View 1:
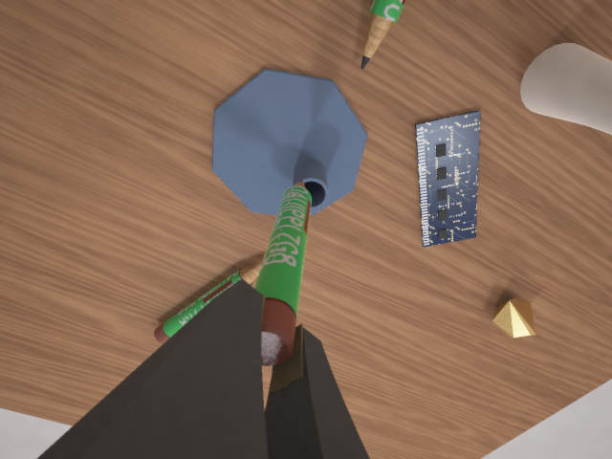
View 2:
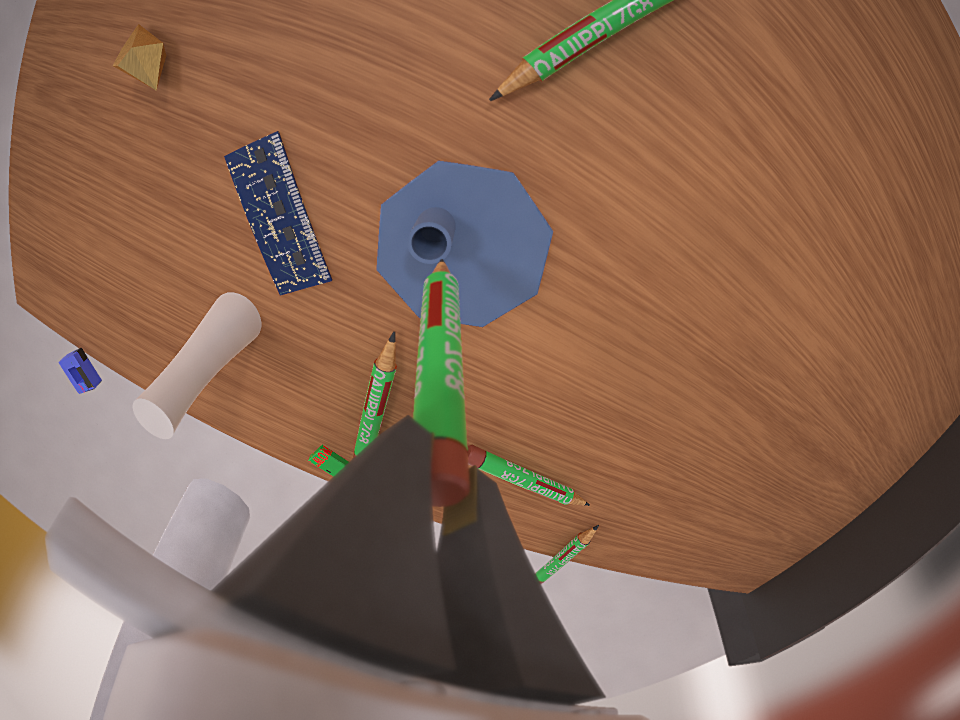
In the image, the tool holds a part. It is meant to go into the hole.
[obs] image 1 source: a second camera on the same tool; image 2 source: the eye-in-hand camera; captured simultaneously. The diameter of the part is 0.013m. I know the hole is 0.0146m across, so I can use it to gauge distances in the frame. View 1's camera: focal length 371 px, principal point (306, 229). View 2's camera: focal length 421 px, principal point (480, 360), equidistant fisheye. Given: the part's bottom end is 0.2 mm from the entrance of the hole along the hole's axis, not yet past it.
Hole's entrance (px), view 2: (429, 243)
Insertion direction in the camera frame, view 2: [0.02, -0.57, 0.82]
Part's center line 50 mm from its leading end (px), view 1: (290, 229)
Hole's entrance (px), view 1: (311, 194)
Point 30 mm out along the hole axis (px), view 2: (418, 271)
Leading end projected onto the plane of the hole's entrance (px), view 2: (441, 259)
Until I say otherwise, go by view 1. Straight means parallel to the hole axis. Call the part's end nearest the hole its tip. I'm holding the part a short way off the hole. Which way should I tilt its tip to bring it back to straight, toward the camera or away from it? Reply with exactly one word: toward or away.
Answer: toward
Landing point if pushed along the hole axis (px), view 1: (301, 181)
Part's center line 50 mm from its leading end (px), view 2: (440, 330)
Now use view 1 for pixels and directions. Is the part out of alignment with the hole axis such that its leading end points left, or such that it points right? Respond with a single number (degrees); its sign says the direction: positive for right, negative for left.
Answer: 5
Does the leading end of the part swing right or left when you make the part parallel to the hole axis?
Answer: Left
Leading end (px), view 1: (301, 181)
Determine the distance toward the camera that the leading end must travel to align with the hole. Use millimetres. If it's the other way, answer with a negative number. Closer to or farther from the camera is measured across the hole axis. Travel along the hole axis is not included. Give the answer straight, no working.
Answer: -7.5
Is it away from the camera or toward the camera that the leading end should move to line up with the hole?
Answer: Away
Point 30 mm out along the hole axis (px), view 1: (312, 226)
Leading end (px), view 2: (441, 260)
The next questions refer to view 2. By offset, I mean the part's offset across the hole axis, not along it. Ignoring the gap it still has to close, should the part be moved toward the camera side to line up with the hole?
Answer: Yes
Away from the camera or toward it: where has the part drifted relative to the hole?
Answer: Away from it
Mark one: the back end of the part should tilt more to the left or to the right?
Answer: left
